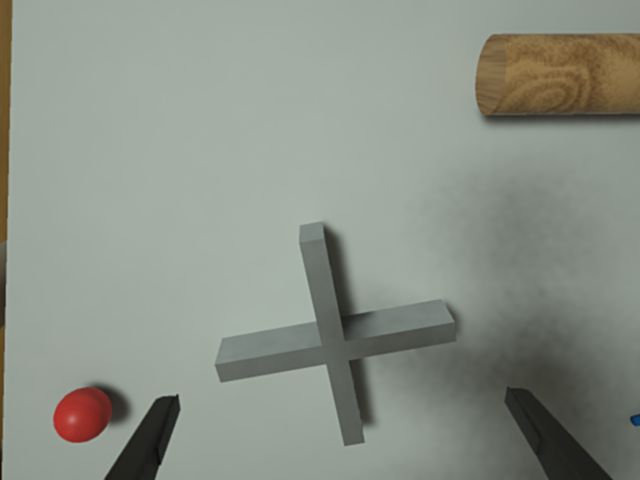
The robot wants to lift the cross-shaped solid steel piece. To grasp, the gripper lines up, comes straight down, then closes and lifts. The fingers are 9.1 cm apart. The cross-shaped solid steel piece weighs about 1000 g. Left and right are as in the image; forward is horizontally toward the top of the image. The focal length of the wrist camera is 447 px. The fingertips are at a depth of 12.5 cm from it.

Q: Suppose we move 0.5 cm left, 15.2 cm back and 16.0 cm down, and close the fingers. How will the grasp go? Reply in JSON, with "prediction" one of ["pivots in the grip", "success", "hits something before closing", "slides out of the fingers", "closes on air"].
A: {"prediction": "pivots in the grip"}

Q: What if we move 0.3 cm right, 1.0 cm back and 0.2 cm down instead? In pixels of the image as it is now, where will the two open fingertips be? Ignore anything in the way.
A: [195, 424] and [507, 417]

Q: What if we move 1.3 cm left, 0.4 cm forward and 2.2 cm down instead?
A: [153, 342] and [437, 337]

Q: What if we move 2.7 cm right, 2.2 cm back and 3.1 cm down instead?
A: [285, 387] and [535, 381]
